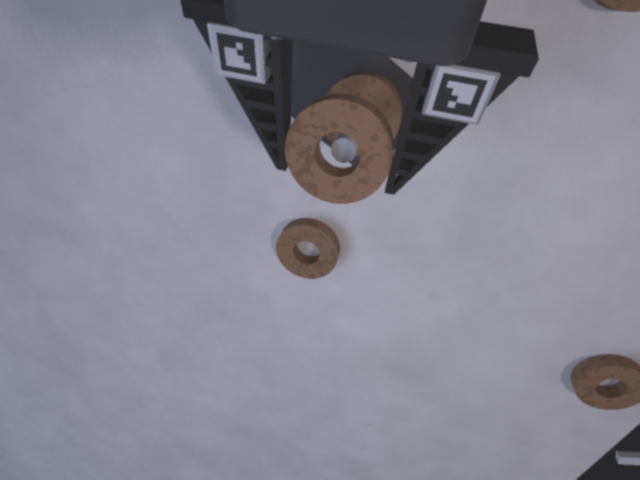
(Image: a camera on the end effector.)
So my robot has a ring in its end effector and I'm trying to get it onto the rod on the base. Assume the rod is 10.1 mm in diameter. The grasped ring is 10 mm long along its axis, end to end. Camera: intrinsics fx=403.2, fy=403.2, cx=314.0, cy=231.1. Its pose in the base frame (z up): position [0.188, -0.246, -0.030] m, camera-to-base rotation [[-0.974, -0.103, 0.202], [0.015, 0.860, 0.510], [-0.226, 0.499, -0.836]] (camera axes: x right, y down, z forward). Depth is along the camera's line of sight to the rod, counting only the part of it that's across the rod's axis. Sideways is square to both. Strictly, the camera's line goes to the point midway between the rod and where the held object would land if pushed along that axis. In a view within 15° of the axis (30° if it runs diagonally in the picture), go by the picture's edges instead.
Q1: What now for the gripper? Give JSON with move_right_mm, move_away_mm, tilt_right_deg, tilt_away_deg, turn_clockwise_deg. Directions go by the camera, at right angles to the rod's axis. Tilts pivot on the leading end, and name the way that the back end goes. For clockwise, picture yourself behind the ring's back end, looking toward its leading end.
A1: {"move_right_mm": 1.3, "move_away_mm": 1.7, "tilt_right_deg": 0, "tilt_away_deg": 0, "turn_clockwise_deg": 0}

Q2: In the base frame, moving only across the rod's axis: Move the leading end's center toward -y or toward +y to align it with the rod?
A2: +y

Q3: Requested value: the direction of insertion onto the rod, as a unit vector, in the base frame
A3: [0.00, 0.00, -1.00]

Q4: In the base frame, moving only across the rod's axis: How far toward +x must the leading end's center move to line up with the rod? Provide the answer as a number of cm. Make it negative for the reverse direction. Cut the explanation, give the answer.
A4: -0.05

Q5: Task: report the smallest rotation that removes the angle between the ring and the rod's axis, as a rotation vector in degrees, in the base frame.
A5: [0, 0, 0]

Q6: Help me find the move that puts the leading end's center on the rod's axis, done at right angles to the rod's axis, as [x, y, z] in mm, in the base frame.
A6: [-0.5, 2.1, 0.0]

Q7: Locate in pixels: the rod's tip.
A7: [343, 150]

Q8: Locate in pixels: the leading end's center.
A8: [341, 146]

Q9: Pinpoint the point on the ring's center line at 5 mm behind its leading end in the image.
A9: [339, 150]

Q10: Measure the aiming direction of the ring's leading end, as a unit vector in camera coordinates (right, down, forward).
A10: [0.23, -0.50, 0.84]

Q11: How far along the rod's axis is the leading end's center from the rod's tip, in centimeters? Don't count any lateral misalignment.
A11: 0.11 cm

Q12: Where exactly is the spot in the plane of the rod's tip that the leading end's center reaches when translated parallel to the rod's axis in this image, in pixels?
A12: [342, 145]

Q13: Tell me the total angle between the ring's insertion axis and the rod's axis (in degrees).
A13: 0.1 deg
